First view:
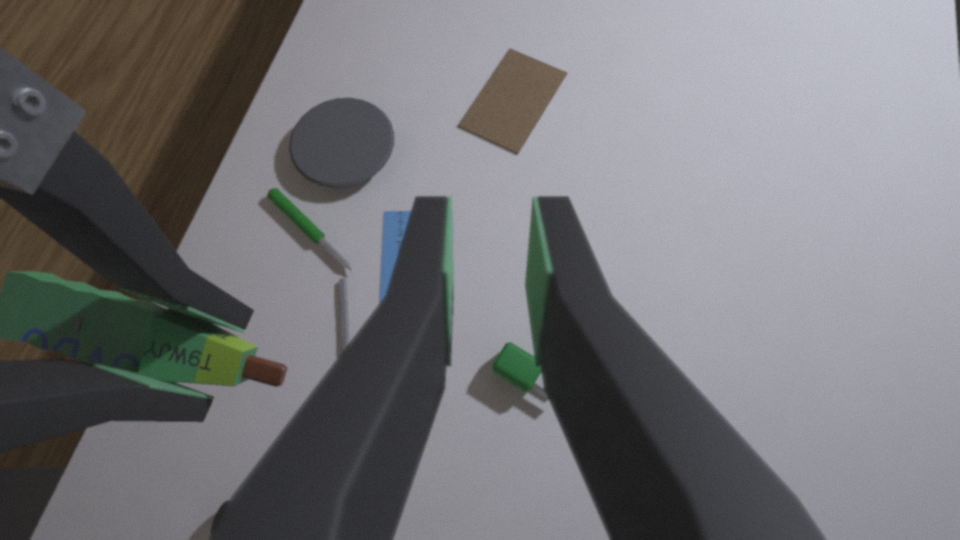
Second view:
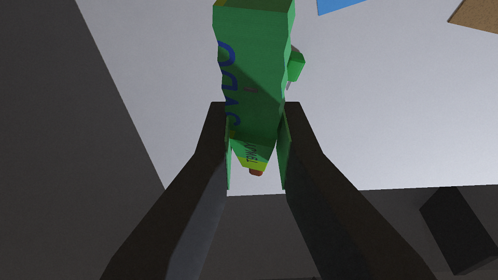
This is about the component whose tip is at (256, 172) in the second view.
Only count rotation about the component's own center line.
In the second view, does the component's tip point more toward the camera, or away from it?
Away

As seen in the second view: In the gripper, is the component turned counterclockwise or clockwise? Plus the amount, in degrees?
Clockwise, 17 degrees

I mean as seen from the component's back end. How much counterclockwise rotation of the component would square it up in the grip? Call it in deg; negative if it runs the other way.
17

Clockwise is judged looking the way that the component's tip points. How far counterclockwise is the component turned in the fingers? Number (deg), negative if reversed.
-17
